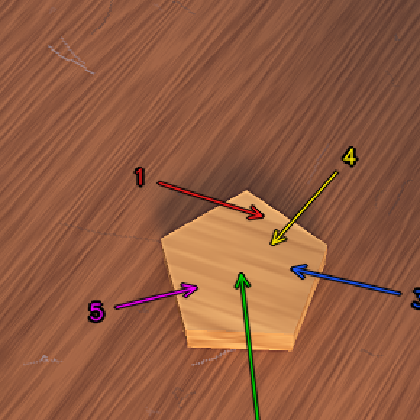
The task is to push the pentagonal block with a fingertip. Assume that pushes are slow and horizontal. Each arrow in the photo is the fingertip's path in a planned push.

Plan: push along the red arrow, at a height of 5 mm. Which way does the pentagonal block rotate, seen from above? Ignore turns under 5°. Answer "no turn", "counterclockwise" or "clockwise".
clockwise
